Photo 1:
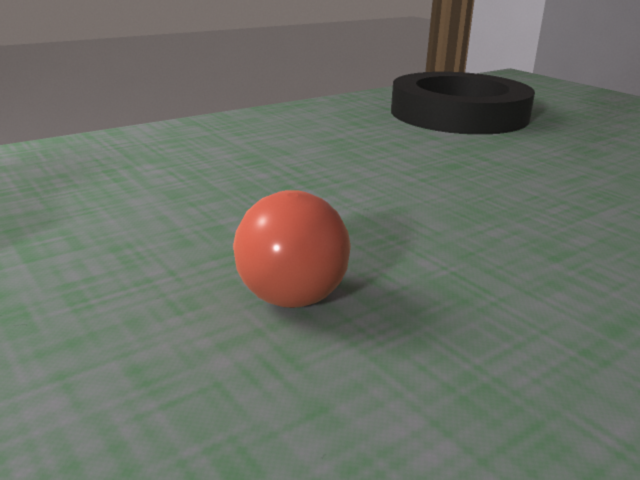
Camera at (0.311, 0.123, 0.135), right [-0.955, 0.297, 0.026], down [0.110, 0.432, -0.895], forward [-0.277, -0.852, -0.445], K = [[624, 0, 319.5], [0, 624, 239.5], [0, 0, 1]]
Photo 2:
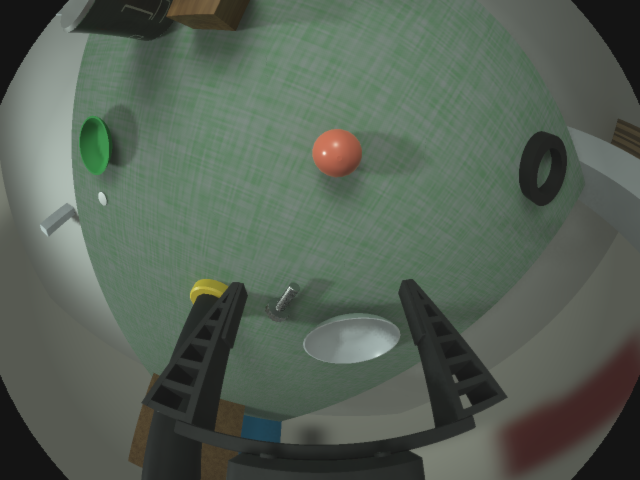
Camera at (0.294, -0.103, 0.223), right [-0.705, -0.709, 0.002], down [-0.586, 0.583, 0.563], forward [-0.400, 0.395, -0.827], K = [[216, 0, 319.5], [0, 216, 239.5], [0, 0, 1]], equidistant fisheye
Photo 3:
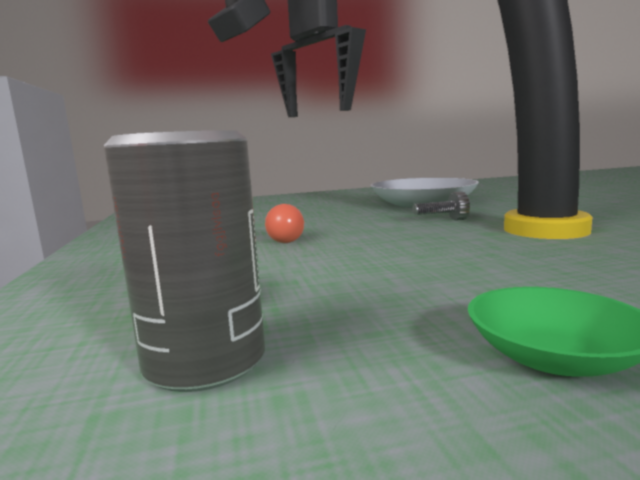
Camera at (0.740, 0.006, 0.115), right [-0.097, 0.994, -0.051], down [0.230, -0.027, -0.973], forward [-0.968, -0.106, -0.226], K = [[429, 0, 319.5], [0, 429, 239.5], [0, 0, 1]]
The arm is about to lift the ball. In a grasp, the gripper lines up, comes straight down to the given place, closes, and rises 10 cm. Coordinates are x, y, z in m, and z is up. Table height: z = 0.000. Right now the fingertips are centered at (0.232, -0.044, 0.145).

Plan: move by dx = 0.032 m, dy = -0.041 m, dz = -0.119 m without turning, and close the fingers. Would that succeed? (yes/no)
yes

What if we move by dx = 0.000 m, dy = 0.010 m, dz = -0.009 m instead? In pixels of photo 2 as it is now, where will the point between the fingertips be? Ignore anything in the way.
(310, 286)

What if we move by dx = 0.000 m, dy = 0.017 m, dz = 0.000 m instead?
(301, 304)

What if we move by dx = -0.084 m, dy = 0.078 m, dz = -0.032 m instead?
(325, 341)

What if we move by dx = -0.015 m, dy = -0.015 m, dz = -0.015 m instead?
(359, 270)
